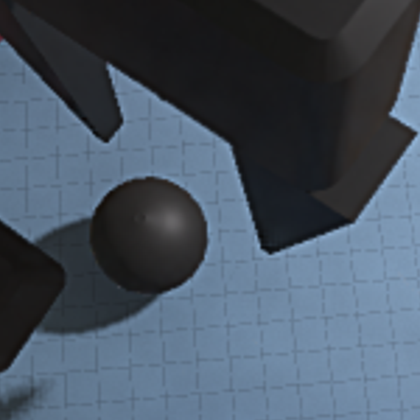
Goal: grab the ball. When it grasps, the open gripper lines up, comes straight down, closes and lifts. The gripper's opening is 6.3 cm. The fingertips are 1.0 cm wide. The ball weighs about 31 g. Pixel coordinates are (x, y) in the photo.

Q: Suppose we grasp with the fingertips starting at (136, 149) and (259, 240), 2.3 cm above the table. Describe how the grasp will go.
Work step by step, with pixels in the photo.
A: Way in: clear.
The fingers overlap it by 1.1 cm from their tips.
They only catch its edge, so the first finger pushes it aside.
Answer: A finger catches its edge, and pushes it aside.
